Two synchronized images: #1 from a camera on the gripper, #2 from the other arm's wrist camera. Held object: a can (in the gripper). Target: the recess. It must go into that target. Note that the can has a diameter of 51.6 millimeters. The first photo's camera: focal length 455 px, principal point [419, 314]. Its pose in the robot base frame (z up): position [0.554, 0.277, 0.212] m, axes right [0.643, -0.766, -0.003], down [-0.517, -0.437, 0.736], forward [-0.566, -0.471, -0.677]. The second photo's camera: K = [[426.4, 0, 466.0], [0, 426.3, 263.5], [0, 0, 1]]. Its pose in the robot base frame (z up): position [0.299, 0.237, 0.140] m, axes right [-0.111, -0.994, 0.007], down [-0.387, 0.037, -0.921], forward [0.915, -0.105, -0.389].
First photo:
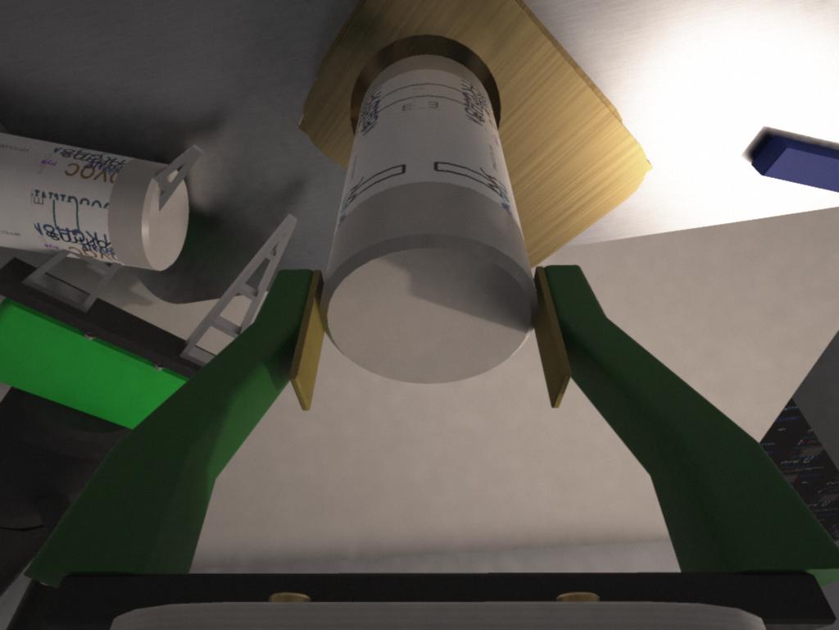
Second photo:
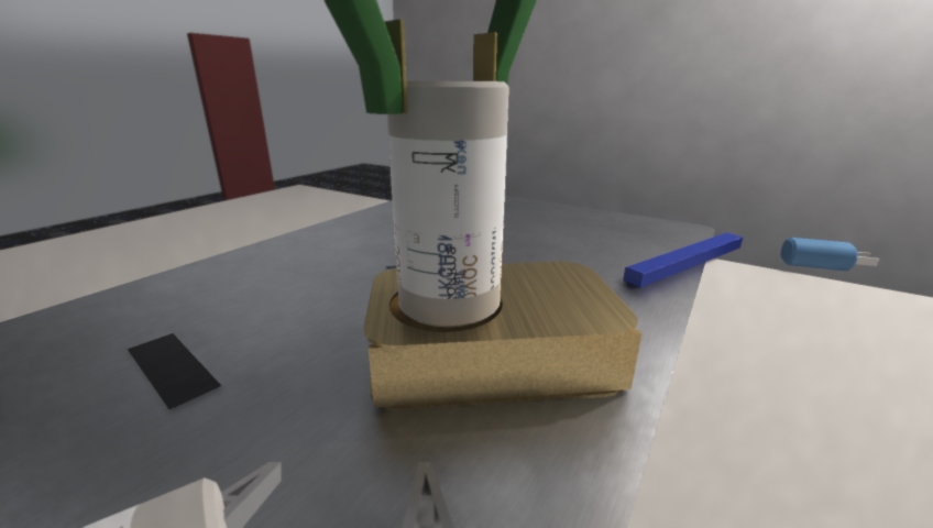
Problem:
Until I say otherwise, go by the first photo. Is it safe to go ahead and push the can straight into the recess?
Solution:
Yes. It's lined up and straight, so push it straight in.
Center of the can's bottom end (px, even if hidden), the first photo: [426, 125]
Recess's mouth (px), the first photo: [425, 119]
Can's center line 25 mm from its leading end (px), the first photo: [426, 157]
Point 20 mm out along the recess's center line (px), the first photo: [425, 144]
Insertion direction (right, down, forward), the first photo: [0.00, -0.74, 0.68]
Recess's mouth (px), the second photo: [446, 301]
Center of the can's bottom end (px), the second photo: [449, 302]
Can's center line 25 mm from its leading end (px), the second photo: [449, 257]
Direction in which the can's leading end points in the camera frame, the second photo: [-0.01, 0.92, 0.39]
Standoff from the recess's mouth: 0.1 mm
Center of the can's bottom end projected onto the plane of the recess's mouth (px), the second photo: [449, 303]
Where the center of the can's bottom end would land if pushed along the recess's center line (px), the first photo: [426, 124]
